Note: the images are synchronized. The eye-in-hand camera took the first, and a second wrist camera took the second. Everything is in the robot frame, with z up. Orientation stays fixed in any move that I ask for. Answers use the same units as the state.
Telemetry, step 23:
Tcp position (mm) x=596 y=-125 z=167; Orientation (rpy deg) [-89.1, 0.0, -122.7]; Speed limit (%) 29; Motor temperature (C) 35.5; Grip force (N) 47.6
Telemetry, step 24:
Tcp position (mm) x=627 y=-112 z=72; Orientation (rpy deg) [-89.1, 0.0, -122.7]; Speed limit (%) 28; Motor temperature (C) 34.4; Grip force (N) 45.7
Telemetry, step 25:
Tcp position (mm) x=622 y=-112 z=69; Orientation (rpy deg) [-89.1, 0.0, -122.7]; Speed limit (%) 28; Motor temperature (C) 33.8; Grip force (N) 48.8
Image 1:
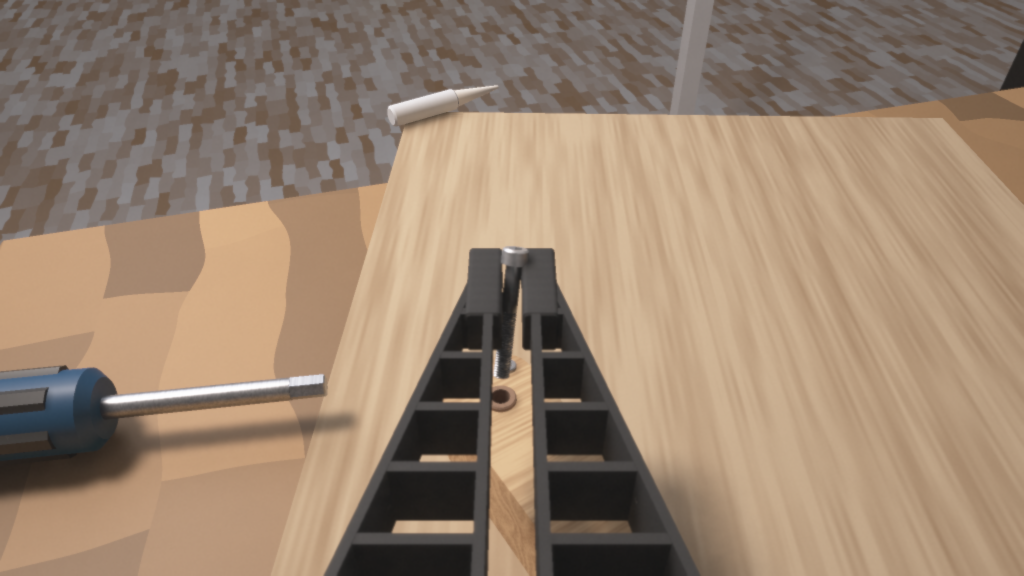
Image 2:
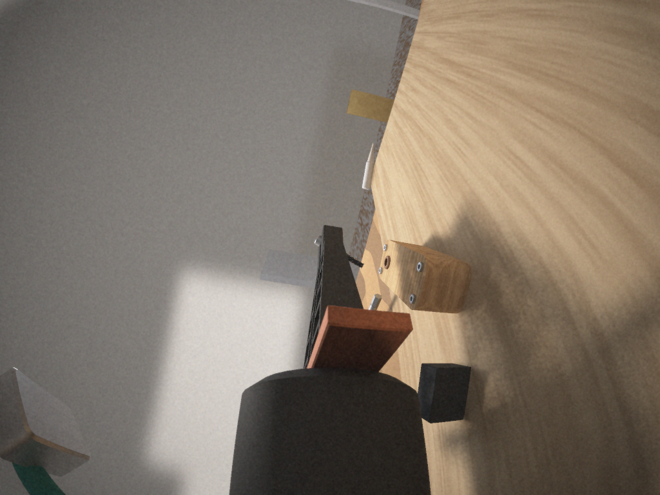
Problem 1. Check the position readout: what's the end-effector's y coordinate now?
-112 mm
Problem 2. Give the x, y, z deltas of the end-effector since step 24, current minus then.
x=-5 y=0 z=-3
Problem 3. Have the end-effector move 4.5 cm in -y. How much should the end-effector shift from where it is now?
x=0 y=-45 z=0
